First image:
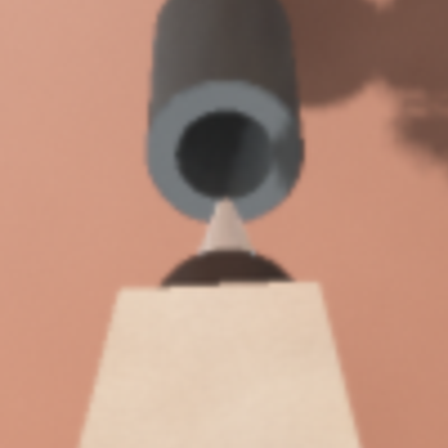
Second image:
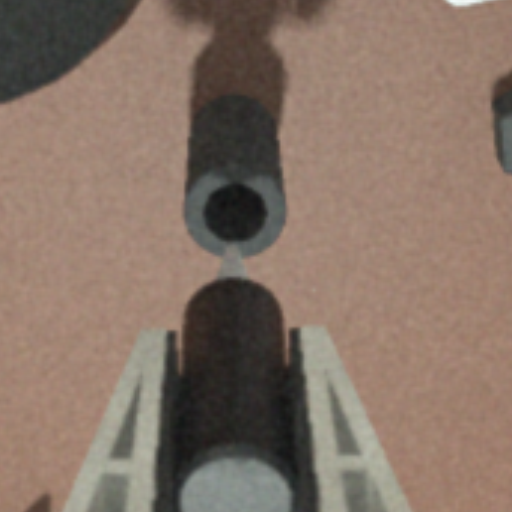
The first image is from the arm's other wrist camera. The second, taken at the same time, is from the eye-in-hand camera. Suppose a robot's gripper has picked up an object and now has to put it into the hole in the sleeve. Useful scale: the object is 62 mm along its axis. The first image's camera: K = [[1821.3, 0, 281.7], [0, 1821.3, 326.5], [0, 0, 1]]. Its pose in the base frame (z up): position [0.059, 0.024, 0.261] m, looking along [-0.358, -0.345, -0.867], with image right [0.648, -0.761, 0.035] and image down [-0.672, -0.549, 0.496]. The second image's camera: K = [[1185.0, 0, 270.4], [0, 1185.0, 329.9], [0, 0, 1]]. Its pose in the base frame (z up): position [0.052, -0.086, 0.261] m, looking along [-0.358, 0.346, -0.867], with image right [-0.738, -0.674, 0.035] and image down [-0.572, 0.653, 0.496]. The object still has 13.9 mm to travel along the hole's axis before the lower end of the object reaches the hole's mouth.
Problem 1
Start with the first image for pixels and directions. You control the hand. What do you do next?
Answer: It's lined up and straight, so slide it straight in.
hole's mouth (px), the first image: (225, 155)
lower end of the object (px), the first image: (225, 208)
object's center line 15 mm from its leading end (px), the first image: (227, 279)
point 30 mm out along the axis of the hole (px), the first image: (227, 290)
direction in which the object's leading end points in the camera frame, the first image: [-0.04, -0.50, 0.87]
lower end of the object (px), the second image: (232, 251)
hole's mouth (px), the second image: (235, 213)
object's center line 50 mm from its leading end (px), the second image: (235, 439)
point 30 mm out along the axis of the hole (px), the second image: (237, 300)
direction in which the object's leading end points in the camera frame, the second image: [-0.03, -0.50, 0.87]
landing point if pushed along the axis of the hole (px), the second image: (231, 213)
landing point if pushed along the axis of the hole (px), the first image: (224, 150)

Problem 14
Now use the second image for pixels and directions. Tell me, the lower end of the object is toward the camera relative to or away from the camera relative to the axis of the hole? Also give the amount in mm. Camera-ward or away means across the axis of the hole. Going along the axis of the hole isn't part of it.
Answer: 0 mm
